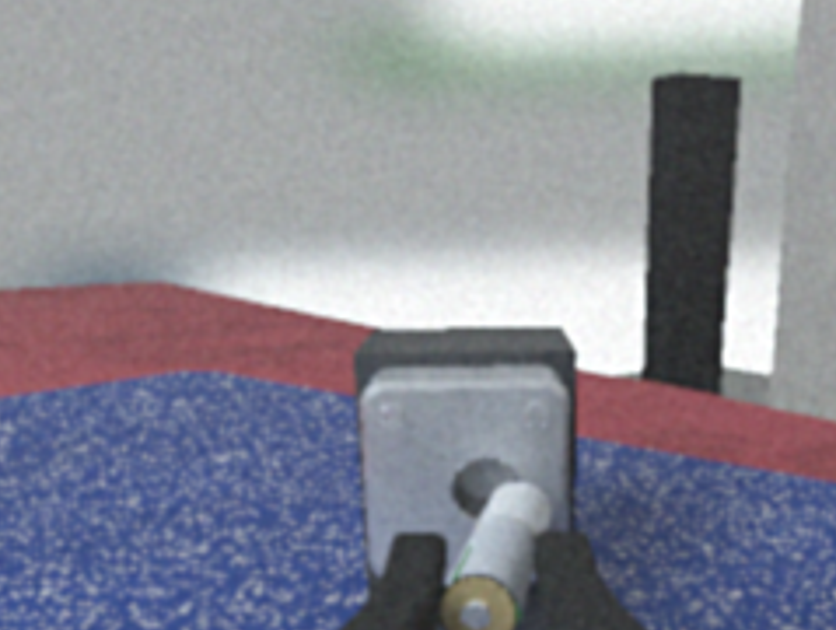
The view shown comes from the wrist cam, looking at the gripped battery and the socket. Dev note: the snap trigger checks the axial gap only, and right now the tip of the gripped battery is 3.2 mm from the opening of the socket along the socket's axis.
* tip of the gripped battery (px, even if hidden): (519, 511)
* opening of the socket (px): (485, 490)
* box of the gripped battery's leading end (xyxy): [490, 482, 549, 539]
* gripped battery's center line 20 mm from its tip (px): (503, 550)
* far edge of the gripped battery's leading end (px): (521, 539)
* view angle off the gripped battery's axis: 18 deg
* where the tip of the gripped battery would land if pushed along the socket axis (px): (518, 506)

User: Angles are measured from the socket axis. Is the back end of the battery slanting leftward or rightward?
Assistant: It slants leftward.

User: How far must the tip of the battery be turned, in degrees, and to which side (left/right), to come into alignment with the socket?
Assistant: 9 degrees, left

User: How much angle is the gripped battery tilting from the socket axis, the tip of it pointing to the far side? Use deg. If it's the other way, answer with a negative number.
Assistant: 1

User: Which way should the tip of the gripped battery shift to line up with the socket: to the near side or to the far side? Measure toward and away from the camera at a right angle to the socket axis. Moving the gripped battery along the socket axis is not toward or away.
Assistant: near side

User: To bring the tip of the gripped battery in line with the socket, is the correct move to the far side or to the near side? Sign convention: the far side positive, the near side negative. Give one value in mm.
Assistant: -3.2
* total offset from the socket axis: 6.4 mm
